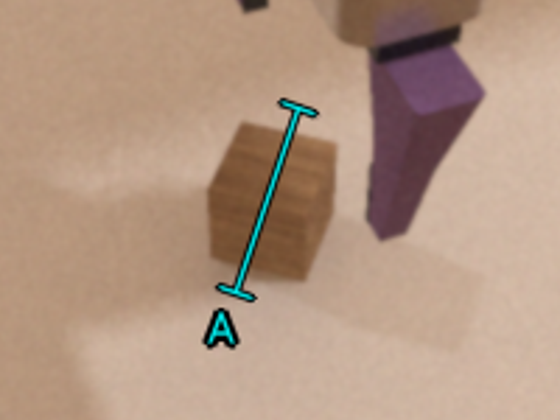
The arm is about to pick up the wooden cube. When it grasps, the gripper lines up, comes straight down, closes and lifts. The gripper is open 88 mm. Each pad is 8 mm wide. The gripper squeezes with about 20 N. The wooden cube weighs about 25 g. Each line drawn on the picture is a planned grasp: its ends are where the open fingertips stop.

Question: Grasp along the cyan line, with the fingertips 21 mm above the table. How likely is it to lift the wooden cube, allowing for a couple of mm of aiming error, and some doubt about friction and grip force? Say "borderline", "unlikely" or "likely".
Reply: likely
